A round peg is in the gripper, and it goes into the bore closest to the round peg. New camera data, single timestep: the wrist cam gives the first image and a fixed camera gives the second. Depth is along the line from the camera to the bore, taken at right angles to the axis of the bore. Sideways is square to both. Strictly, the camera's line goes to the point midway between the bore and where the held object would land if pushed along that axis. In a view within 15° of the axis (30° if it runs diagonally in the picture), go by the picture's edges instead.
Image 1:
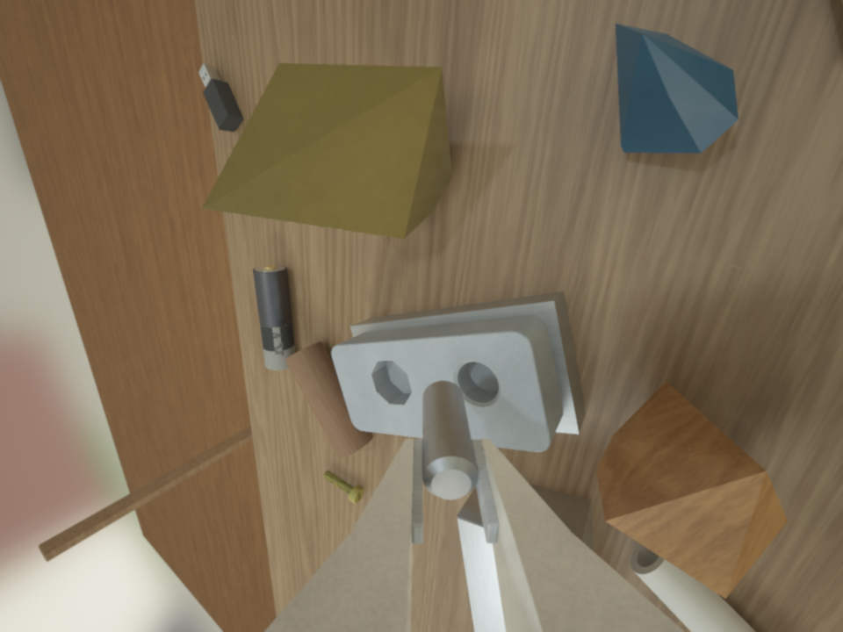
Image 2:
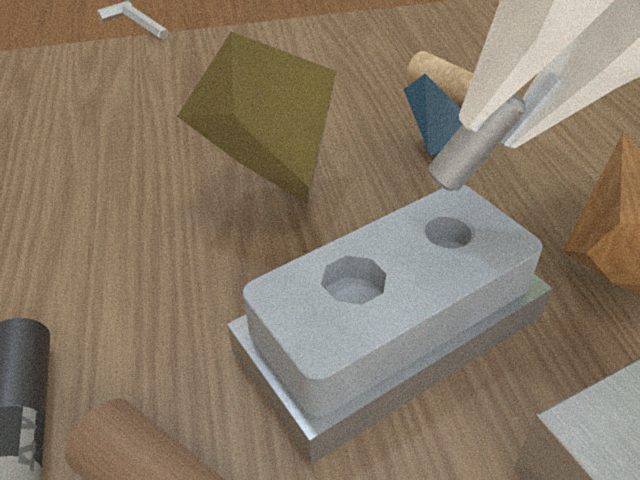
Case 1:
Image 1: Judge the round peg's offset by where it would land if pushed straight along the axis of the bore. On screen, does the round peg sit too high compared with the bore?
Yes
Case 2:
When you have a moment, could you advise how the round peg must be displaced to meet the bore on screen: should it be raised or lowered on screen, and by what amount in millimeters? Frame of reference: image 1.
Lowered, 5.5 mm
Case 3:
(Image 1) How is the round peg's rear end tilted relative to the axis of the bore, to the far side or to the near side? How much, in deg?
19 deg to the near side
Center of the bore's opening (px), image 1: [476, 383]
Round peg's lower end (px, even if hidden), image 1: [442, 394]
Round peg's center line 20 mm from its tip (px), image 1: [446, 434]
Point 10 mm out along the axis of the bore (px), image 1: [464, 395]
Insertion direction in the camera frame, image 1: [0.54, -0.27, 0.80]
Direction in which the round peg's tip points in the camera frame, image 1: [0.00, -0.36, 0.93]
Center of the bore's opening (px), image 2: [448, 229]
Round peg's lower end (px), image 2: [441, 181]
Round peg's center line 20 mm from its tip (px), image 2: [477, 137]
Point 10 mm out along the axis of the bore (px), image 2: [452, 209]
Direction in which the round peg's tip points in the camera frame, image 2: [-0.52, 0.69, 0.51]
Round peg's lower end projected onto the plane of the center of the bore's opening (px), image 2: [434, 224]
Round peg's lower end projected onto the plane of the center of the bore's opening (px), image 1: [468, 370]
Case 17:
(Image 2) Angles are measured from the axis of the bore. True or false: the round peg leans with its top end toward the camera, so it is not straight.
False
